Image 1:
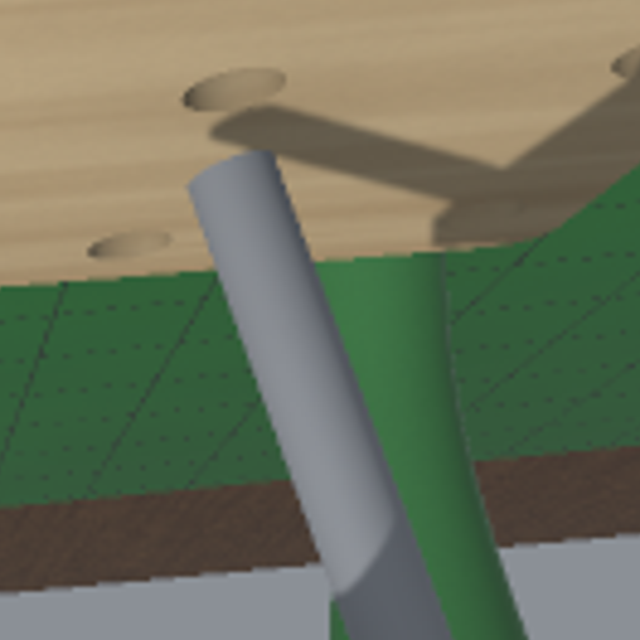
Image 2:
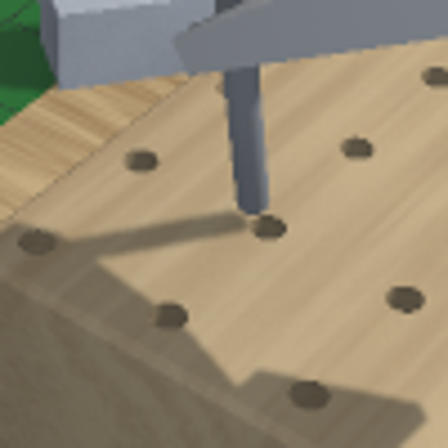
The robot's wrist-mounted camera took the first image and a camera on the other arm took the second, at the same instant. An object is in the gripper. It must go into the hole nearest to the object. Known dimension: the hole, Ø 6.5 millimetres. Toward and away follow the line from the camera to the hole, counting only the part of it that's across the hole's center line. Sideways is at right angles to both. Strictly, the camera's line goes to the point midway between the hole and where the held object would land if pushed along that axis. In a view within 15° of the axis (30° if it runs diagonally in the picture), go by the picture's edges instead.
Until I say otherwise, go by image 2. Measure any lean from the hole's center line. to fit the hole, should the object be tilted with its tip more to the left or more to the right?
left
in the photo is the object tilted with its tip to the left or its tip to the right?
right
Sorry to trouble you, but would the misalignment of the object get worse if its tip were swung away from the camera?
Yes
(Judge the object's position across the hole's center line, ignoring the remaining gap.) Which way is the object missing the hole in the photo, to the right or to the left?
It's missing it to the left.
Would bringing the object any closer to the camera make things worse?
No
